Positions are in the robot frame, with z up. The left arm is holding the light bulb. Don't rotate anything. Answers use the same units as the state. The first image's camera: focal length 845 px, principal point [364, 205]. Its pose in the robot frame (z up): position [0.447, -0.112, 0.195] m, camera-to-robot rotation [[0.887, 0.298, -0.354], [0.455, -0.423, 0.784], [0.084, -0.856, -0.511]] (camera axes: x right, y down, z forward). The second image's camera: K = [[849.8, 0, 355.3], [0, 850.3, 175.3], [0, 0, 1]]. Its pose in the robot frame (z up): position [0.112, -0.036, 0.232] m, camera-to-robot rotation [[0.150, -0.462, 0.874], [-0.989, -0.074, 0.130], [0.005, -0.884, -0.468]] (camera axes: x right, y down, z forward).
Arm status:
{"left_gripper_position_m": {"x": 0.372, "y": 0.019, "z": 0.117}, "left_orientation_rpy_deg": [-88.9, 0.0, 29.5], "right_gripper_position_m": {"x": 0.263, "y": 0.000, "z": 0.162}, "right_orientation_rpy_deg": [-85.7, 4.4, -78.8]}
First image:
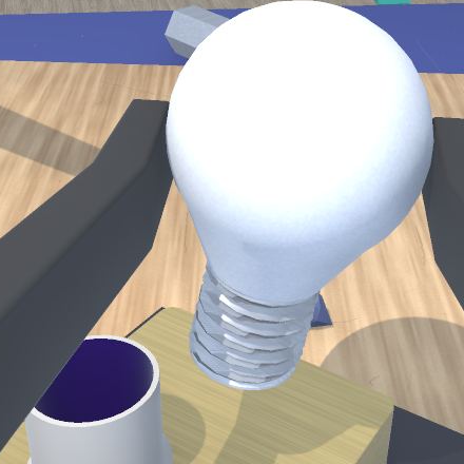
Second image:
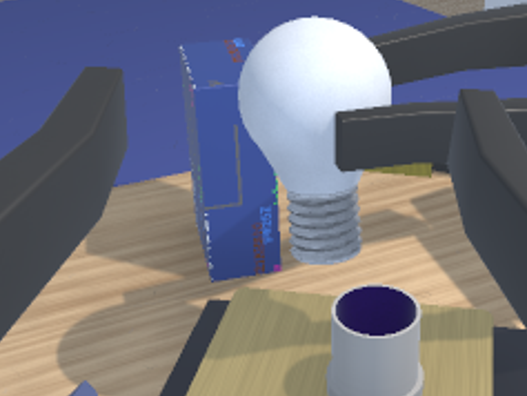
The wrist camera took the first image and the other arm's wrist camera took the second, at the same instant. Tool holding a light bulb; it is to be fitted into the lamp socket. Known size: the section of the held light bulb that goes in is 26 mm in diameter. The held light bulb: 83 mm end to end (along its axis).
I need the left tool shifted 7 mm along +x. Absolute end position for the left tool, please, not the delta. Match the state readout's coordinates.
{"x": 0.379, "y": 0.019, "z": 0.117}

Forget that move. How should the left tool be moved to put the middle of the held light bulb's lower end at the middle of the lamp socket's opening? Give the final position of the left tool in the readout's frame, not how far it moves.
{"x": 0.346, "y": -0.002, "z": 0.113}

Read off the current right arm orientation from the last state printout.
[-85.7, 4.4, -78.8]
